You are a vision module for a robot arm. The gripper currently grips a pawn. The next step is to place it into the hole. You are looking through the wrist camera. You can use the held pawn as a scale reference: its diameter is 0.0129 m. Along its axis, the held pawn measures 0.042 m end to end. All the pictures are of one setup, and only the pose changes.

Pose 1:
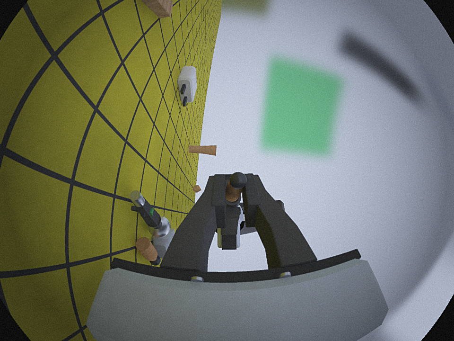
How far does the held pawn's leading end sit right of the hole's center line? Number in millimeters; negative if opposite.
-2
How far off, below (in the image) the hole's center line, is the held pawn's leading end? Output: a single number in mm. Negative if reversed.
5
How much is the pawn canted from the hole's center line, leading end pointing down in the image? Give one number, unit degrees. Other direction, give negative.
0
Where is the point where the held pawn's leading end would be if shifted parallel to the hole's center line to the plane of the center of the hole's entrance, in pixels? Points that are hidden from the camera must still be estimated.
(230, 201)
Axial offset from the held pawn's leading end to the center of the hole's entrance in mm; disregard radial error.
Hard to tell when looking along the axis: roughly 19 to 37 mm. A look from the side would settle it.

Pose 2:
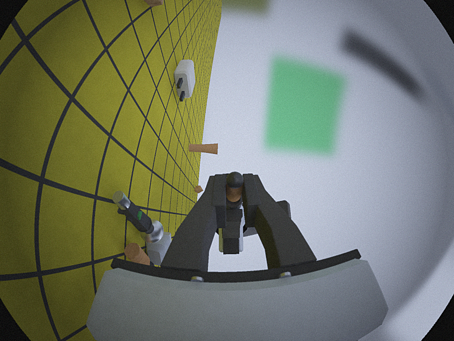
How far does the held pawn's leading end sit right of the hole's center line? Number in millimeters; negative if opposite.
0
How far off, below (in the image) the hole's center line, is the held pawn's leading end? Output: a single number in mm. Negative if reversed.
0
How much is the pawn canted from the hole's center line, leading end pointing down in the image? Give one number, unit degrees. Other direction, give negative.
0
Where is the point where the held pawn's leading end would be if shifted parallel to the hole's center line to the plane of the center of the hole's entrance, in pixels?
(233, 197)
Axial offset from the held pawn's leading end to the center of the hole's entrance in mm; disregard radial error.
Hard to tell when looking along the axis: roughly 4 to 20 mm. A look from the side would settle it.

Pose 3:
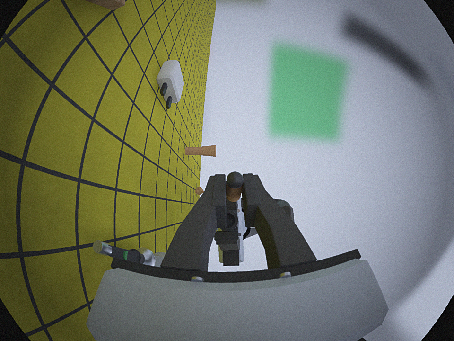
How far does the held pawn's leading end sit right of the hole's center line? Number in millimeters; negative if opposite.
6
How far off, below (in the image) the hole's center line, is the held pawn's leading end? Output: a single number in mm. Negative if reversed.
-22
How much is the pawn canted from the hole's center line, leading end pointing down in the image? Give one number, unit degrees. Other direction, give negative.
4
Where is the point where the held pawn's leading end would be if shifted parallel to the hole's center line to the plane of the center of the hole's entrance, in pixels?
(233, 195)
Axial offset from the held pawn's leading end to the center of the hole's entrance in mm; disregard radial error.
Hard to tell when looking along the axis: roughly 0 to 11 mm. A look from the side would settle it.

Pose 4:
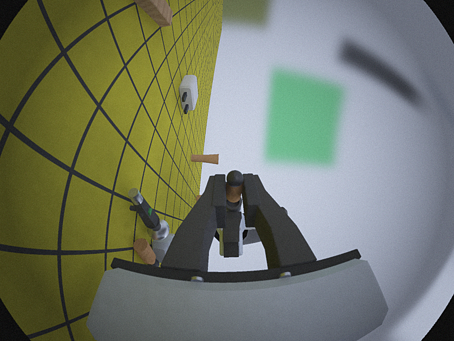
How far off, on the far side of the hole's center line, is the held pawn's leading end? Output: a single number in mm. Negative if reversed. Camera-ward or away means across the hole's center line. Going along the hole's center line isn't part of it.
-3
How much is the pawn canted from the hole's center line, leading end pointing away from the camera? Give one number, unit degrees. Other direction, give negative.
2
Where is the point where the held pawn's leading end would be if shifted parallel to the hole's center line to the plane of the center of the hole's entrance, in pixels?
(233, 204)
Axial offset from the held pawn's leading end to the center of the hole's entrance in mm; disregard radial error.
Hard to tell from this far: roughly 19 to 37 mm. A closer look would settle it.

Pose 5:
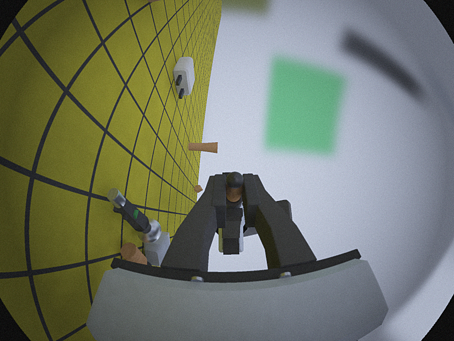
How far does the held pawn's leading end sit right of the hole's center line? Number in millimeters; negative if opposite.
0
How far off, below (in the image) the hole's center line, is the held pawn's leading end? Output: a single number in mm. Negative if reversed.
0
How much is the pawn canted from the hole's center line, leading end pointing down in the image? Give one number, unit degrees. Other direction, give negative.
0
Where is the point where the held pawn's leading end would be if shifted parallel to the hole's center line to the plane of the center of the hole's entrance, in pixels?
(233, 196)
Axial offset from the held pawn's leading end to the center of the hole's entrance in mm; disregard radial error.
Hard to tell when looking along the axis: roughly 0 to 15 mm. A look from the side would settle it.

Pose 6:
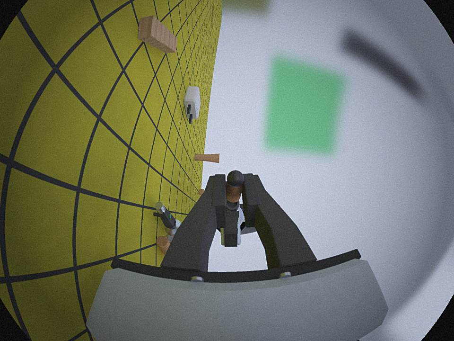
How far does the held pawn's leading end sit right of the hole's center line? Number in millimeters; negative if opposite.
0
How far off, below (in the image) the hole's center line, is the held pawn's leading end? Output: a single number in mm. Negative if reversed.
9
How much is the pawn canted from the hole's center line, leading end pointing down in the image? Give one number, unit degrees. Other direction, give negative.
3
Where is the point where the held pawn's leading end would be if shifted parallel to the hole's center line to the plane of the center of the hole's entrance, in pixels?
(232, 209)
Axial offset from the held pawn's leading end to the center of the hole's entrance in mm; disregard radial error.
Hard to tell when looking along the axis: roughly 57 to 79 mm. A look from the side would settle it.

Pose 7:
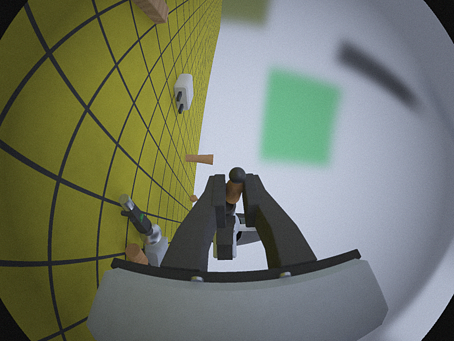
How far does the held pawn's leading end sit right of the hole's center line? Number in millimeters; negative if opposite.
4
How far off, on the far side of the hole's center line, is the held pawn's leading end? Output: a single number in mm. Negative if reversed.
1
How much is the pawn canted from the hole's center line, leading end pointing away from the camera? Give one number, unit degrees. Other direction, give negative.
-5
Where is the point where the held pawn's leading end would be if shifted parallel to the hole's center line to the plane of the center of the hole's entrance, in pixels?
(231, 205)
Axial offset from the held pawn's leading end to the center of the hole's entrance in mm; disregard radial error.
Hard to tell from this far: roughly 18 to 35 mm. A closer look would settle it.

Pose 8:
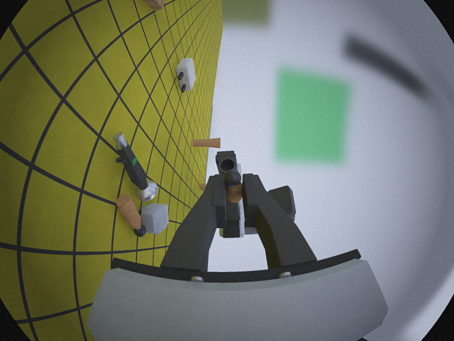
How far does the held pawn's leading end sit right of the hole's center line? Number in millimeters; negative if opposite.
3
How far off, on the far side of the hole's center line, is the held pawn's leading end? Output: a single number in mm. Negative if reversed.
-33
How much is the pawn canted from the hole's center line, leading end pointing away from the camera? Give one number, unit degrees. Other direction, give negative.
1
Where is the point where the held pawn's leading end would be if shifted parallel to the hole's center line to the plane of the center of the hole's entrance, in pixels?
(234, 196)
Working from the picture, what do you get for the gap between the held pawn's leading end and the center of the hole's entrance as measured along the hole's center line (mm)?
1 mm
